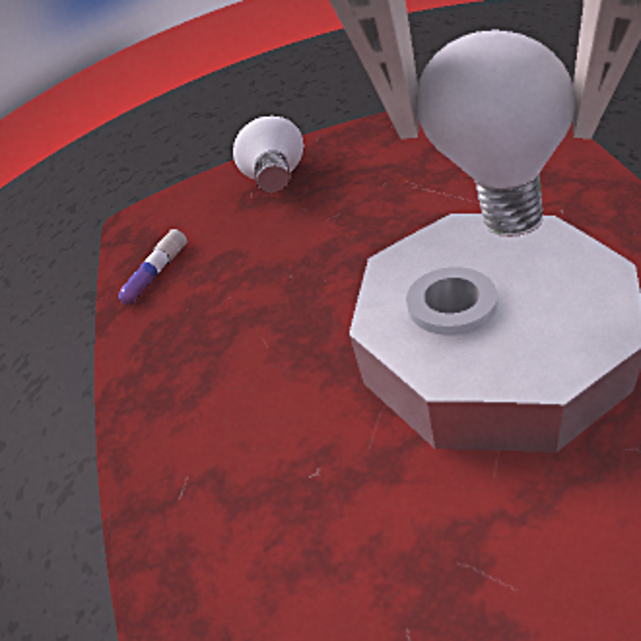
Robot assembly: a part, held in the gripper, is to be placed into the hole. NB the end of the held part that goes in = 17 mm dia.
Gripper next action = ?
Tilt the part's rear end 7° to the right, pivoting on its lower end. Shift the part 18.8 mm to the left and 1.4 mm away from the viewer. Then guide it straight in.
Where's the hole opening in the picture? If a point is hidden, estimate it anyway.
(451, 294)
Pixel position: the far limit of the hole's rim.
(452, 277)
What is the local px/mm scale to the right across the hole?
3.2
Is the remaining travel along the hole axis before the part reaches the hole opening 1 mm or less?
no
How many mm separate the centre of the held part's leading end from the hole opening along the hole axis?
30.1 mm
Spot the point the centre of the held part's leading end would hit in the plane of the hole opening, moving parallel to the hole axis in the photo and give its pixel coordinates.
(511, 296)
